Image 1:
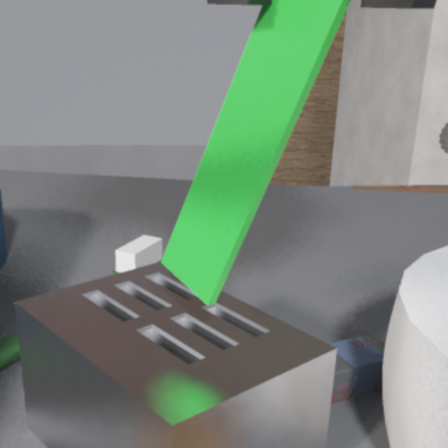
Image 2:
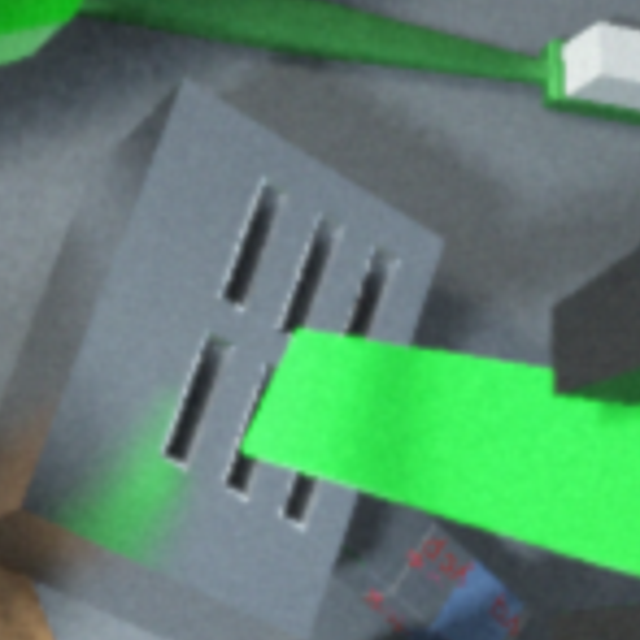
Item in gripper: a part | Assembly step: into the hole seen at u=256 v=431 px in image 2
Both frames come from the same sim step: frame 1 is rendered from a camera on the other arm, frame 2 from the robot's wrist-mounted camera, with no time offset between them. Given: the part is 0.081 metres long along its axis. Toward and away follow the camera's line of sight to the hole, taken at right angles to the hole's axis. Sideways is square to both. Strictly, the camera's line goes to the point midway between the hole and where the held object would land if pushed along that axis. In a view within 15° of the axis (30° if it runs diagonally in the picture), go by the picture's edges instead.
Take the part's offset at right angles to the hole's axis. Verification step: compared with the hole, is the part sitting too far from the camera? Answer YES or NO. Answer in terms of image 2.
NO
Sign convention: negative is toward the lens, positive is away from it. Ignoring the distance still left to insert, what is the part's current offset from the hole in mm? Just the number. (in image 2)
-2.8
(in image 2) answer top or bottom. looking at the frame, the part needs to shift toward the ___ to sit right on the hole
bottom
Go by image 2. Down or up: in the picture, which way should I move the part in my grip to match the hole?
down
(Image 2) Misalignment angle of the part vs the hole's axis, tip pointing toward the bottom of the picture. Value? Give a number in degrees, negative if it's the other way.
-20
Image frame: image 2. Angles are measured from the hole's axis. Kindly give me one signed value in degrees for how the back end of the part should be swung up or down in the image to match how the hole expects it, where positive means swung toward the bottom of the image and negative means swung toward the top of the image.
-20°
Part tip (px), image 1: (186,283)
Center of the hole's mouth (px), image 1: (203,330)
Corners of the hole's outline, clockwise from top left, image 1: (173,318), (184,314), (235,343), (223,348)
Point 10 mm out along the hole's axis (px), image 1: (204,290)
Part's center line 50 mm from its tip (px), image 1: (282,55)
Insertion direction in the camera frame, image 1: [-0.02, 0.92, 0.39]
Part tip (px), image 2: (274,393)
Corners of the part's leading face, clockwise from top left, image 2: (296,329), (308,337), (252,456), (240,449)
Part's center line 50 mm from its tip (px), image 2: (557,459)
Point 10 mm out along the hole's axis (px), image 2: (292,416)
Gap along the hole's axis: 12.7 mm
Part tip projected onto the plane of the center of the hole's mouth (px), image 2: (229,414)
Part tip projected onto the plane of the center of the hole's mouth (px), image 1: (186,335)
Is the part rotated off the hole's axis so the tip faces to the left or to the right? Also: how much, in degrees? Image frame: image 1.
Left, 20°
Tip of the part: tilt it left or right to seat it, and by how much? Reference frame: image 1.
Right by 20°
